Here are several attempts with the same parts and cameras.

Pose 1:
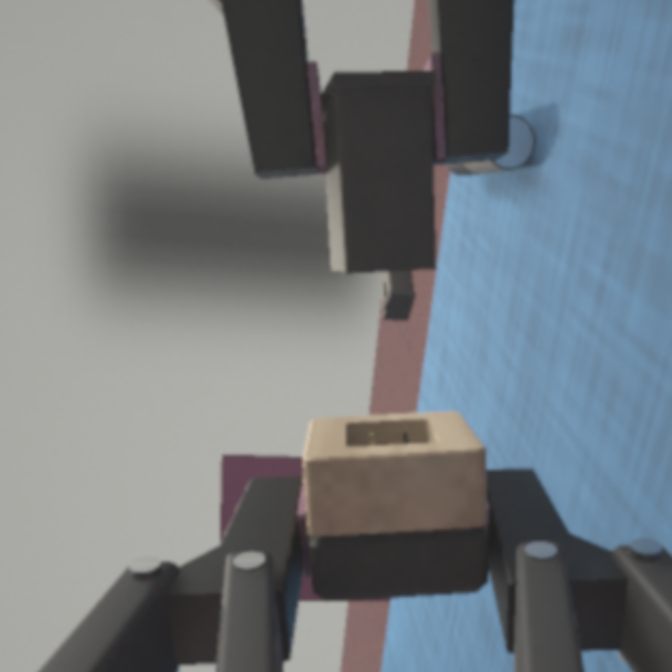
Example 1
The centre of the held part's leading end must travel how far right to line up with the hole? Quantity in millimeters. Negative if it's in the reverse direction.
0.2

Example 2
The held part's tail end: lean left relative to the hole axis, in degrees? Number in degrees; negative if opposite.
0

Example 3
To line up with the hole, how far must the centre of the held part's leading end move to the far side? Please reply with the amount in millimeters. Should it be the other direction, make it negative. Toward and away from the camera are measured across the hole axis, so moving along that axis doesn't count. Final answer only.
-2.7

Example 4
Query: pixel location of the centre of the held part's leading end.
x=381, y=270

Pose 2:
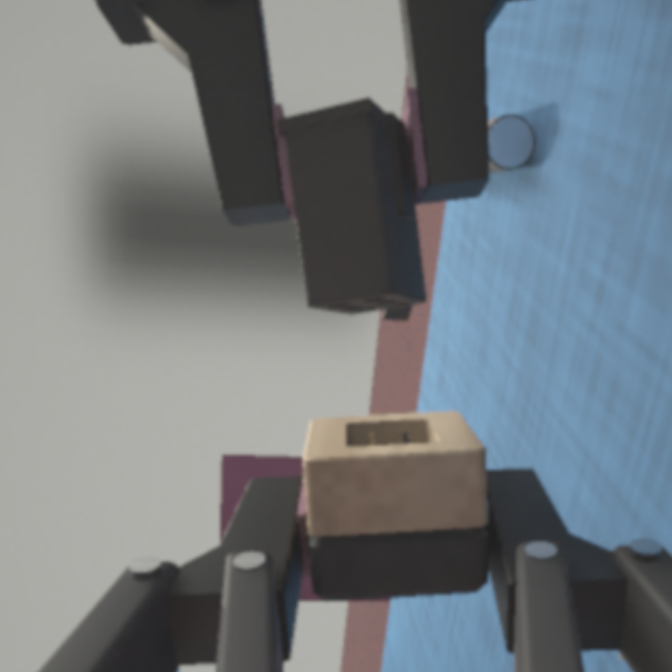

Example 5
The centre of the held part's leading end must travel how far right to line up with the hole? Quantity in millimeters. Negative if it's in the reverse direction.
2.3

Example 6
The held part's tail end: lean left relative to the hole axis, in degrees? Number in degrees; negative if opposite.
4

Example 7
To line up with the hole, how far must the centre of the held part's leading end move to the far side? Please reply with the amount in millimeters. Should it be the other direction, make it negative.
0.1

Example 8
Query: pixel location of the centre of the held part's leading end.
x=370, y=305

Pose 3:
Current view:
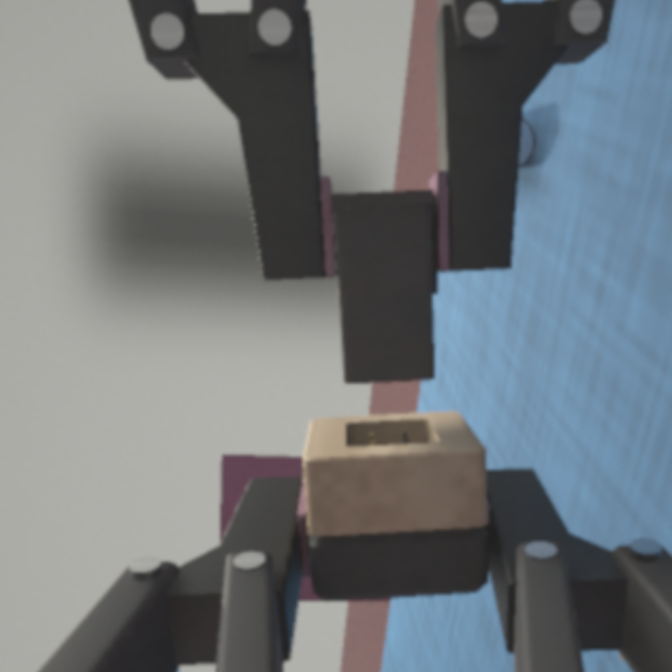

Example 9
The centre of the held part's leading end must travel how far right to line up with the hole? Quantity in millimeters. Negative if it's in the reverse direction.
0.0

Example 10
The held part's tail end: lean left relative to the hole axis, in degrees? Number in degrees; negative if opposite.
0

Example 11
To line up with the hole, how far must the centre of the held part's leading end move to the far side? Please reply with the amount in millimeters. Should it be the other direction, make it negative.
0.0

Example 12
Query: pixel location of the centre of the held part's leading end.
x=387, y=373

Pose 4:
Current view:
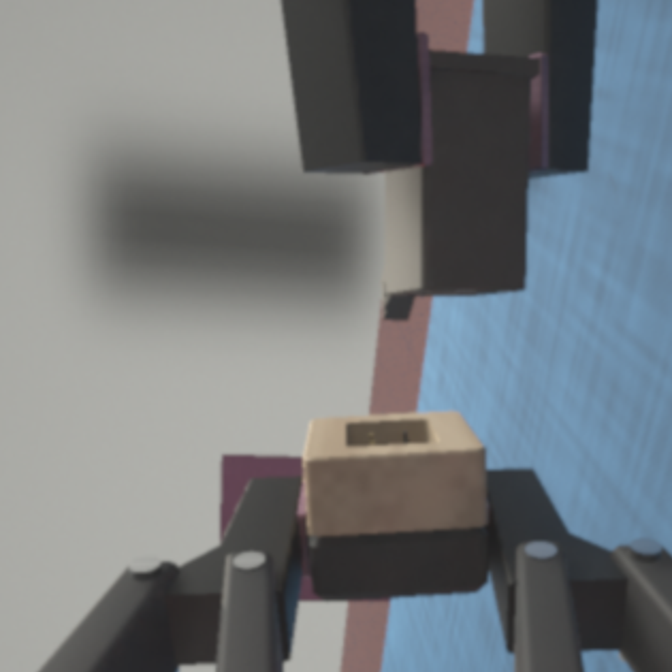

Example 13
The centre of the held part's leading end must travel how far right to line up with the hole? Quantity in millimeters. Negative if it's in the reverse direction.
-10.2

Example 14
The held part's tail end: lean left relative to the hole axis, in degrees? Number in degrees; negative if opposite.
-2

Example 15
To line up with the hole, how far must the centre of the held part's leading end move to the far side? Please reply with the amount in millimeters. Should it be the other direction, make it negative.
20.5

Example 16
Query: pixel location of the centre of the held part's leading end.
x=451, y=293

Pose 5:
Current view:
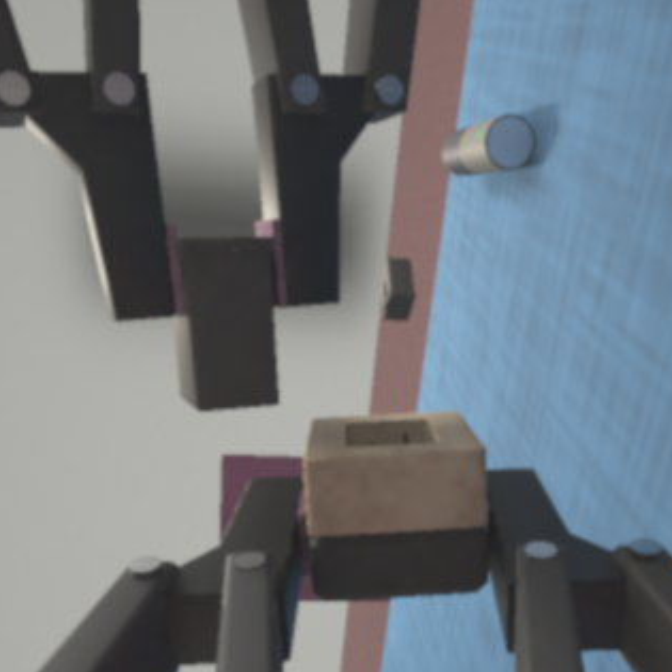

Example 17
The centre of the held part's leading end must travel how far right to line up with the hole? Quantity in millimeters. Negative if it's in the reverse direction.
27.9

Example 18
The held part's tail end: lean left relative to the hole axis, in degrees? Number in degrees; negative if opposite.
-1

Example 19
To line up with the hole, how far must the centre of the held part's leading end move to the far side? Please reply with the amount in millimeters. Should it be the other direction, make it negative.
-14.8

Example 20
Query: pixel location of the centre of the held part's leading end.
x=228, y=401

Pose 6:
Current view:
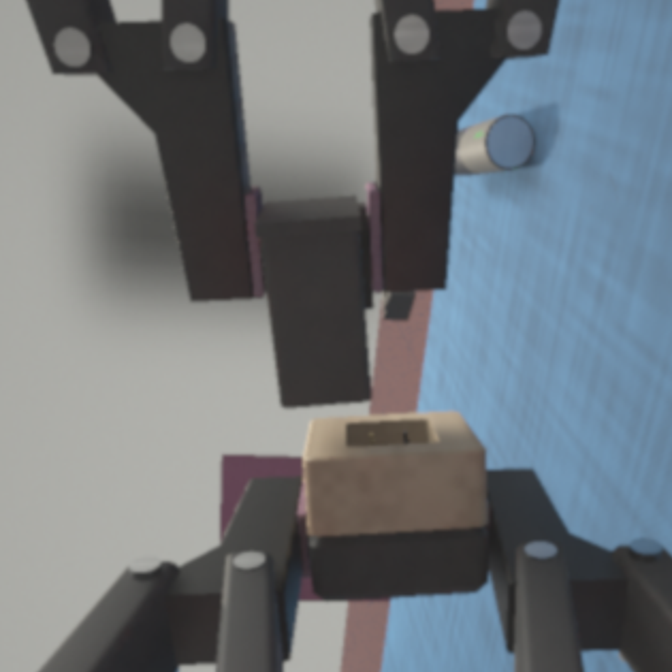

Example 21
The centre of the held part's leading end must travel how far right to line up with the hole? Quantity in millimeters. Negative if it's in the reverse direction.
10.1

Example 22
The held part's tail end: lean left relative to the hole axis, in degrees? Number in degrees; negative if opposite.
2

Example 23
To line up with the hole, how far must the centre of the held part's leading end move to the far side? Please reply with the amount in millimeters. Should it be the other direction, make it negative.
0.7

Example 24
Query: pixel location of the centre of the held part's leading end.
x=326, y=384

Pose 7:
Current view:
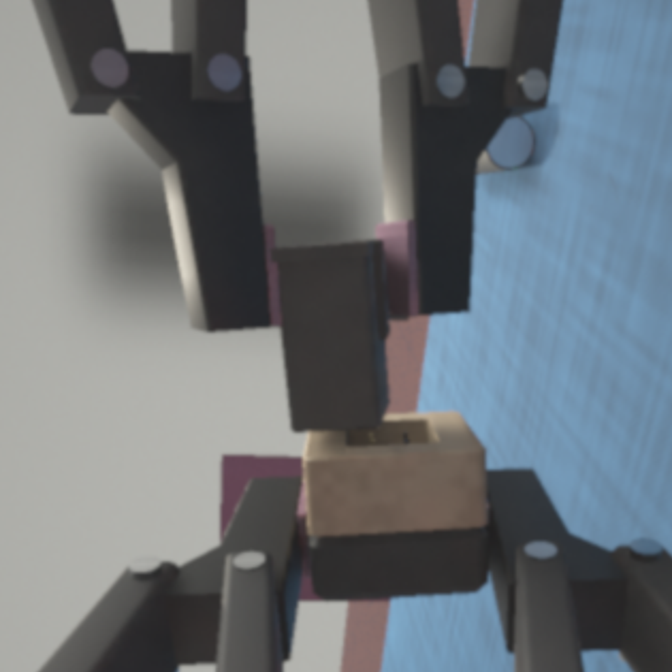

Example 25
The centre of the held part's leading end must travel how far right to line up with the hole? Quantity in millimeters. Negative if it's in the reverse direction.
7.7

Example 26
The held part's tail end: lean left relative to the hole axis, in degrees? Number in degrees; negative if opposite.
2

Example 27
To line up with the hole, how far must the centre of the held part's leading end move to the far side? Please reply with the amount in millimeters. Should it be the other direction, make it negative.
0.5

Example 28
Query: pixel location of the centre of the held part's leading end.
x=343, y=416

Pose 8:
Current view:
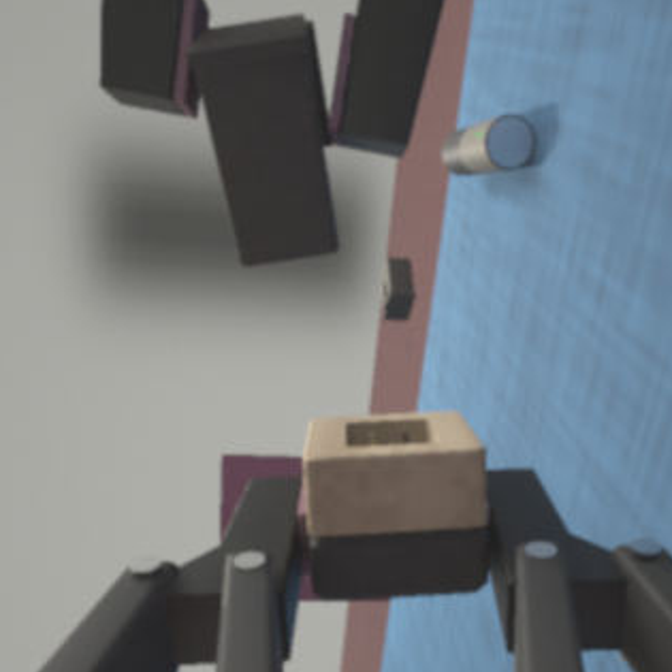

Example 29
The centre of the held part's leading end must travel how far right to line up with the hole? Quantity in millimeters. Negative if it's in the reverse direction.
14.2

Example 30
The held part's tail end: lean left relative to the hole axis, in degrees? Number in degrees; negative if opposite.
6

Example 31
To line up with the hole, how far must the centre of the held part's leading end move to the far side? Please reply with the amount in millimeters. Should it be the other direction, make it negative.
6.7

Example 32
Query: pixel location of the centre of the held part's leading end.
x=290, y=237
